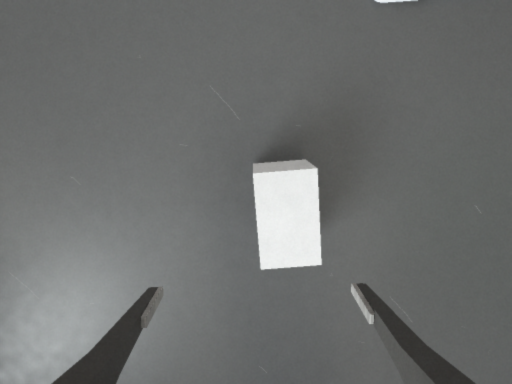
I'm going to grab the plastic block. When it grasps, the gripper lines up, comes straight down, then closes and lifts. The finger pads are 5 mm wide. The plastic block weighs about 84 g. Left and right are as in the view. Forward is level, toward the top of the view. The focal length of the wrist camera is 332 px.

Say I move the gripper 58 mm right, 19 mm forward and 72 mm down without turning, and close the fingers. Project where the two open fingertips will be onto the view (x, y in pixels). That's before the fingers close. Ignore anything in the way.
(279, 208) and (409, 206)

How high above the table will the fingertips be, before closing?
19 mm

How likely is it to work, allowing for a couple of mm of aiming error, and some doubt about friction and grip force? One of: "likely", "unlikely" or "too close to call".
unlikely
